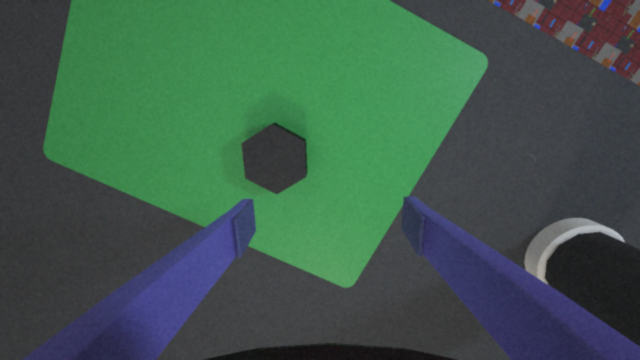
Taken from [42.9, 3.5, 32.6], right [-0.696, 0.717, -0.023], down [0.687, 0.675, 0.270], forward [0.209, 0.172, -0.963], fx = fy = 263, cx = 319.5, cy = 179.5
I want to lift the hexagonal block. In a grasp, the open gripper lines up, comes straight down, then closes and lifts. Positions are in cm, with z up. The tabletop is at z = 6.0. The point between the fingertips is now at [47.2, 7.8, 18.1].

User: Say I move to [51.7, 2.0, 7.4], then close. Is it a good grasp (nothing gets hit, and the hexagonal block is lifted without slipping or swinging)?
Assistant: No.

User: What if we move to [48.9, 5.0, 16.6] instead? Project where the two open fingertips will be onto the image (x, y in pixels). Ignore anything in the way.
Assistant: [210, 195] and [345, 193]

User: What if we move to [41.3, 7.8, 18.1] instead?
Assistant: [324, 143] and [485, 140]

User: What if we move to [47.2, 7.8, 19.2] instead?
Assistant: [249, 222] and [408, 221]

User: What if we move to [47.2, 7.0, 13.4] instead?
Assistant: [262, 183] and [377, 181]
